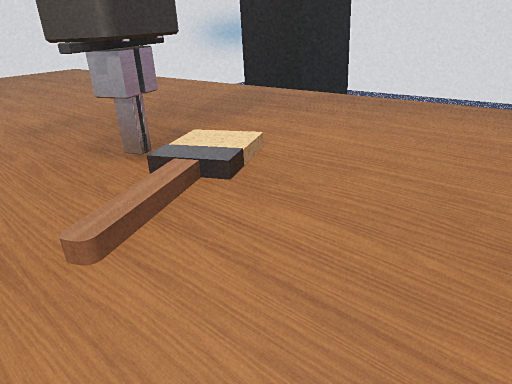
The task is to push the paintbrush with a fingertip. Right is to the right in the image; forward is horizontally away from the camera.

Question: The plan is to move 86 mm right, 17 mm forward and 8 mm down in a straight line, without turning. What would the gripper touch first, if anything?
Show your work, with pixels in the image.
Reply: Path of the gripper's tip: (138, 151) to (251, 149)
Height above the table: 5 mm to -3 mm
After 21 mm, a finger hits the paintbrush at (177, 139).
Answer: The paintbrush
